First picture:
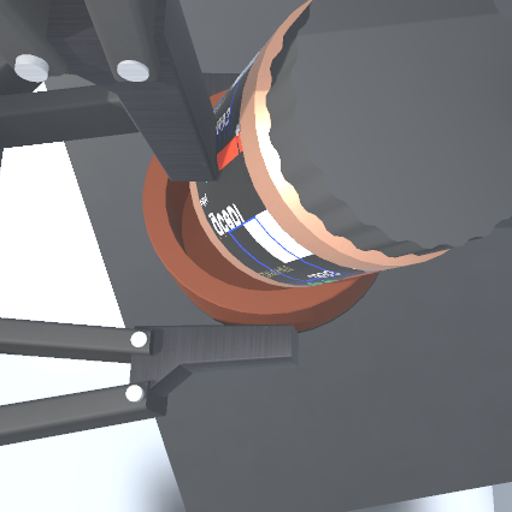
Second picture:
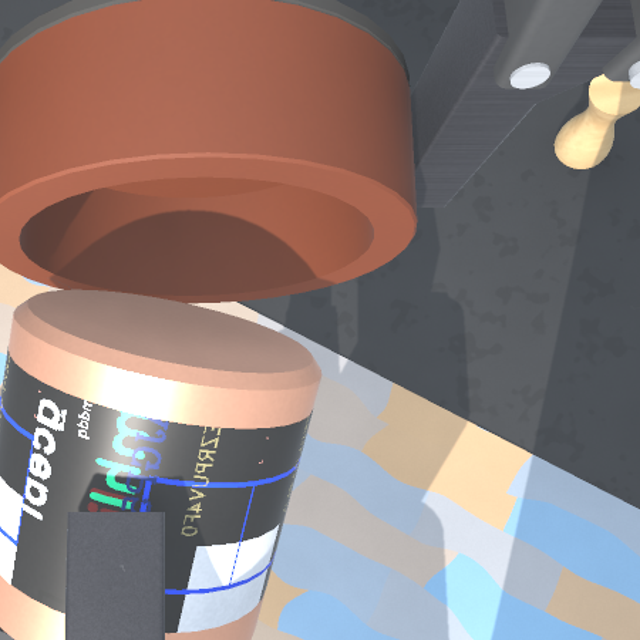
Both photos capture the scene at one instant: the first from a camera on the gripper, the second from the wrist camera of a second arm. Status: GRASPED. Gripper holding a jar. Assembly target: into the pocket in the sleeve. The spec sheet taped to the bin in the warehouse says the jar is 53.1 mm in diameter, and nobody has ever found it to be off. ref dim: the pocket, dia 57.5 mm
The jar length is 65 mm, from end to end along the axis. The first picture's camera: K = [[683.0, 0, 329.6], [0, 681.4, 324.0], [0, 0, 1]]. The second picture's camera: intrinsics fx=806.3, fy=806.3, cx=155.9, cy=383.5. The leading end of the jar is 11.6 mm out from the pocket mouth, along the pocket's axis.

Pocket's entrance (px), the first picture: [269, 191]
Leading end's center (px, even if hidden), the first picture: [289, 185]
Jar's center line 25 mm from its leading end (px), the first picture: [330, 161]
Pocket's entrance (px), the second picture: [194, 249]
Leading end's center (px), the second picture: [171, 326]
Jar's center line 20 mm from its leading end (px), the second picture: [149, 434]
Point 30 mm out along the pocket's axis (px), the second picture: [196, 429]
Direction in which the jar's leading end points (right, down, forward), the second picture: [0.19, -0.94, -0.28]
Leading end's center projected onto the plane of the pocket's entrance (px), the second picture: [170, 261]
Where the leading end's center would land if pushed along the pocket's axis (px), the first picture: [292, 204]
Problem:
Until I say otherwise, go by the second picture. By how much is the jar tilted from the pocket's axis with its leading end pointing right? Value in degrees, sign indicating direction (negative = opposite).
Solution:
12
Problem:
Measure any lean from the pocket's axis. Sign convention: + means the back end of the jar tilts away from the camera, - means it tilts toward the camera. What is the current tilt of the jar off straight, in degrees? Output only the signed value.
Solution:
+25
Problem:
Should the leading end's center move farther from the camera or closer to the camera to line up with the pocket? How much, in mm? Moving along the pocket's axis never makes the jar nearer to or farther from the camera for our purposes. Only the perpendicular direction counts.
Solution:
6 mm closer
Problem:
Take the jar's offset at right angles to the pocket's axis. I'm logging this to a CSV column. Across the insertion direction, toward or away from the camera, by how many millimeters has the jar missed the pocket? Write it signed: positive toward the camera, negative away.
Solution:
-6
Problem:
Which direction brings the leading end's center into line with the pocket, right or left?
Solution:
Right
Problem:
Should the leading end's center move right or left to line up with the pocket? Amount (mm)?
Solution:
4 mm right
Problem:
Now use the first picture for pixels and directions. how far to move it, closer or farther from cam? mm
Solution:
farther, 5 mm
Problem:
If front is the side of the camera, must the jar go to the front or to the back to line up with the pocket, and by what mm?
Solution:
To the back, 5 mm.
